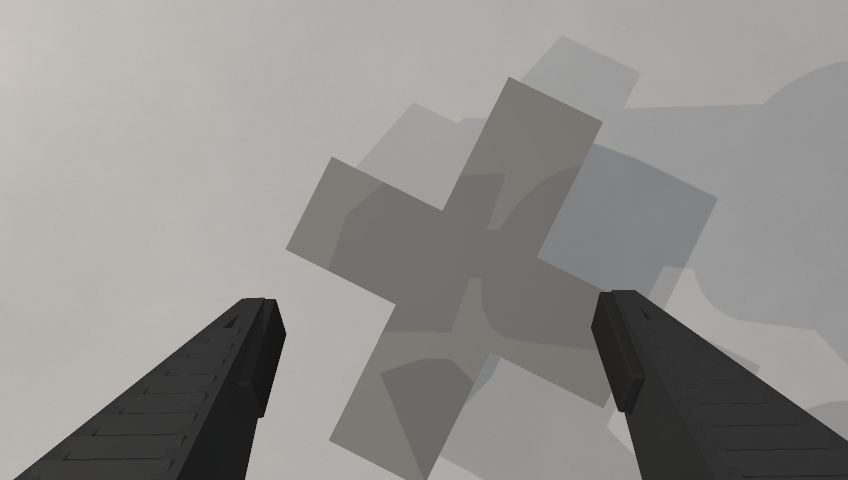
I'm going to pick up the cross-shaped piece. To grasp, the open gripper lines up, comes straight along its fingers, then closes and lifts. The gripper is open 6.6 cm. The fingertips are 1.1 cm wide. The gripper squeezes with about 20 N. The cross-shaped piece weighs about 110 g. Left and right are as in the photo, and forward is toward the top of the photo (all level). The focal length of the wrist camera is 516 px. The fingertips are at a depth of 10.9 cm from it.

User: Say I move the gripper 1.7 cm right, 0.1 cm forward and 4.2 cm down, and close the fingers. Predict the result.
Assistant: A finger hits the cross-shaped piece on the way in.

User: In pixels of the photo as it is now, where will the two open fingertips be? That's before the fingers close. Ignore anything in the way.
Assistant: (381, 293) and (608, 288)
